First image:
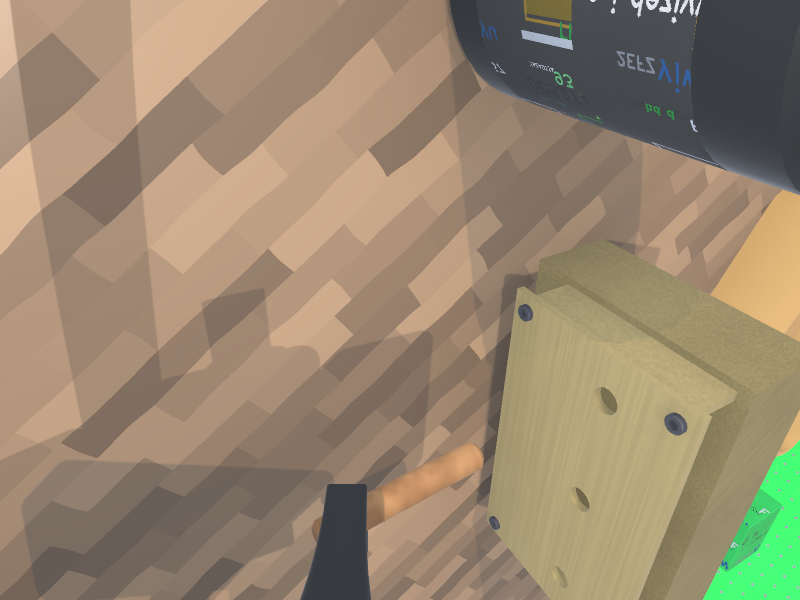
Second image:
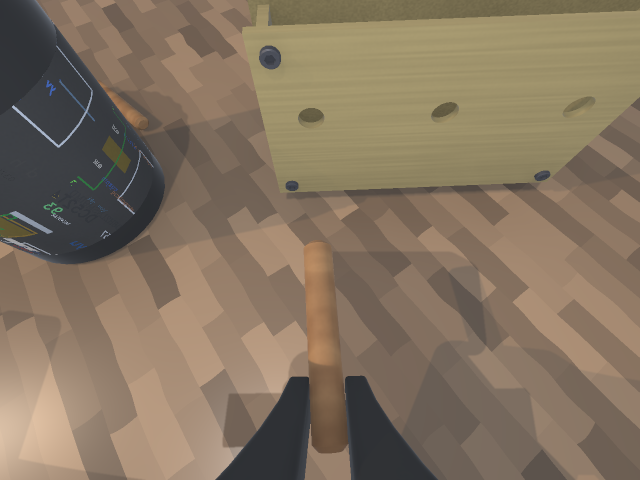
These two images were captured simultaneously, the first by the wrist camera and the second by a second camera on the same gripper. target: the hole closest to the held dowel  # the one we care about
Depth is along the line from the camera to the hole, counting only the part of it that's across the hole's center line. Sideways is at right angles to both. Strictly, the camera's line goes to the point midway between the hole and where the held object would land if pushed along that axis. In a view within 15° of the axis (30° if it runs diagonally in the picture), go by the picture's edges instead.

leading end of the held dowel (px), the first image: x=477, y=453
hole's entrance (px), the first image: x=605, y=401
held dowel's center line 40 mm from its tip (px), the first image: x=330, y=530
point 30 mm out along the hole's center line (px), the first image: x=517, y=442
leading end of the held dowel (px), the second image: x=317, y=244
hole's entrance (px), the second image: x=311, y=118
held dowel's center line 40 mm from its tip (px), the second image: x=329, y=429
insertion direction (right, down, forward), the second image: [-0.04, -0.91, 0.42]
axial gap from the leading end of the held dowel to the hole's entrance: 40.6 mm
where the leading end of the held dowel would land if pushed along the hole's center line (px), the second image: x=312, y=123
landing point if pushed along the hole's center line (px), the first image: x=599, y=397
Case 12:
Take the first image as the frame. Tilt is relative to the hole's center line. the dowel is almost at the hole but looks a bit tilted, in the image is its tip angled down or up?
its tip is angled up.
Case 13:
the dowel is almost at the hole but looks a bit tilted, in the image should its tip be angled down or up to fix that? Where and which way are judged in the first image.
its tip should be angled down.
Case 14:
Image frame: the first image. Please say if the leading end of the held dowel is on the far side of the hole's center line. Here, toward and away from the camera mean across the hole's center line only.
yes
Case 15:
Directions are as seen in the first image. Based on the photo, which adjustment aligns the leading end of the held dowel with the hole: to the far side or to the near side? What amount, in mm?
near side, 1.6 mm
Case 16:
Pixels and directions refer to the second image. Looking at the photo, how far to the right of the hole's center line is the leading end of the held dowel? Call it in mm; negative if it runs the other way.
0.5
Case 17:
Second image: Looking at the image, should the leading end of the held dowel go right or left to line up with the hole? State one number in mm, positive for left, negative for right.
0.5
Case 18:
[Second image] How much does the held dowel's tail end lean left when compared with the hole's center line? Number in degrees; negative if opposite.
-1.4
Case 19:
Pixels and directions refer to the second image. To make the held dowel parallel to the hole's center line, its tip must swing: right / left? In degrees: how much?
right, 1.4 degrees
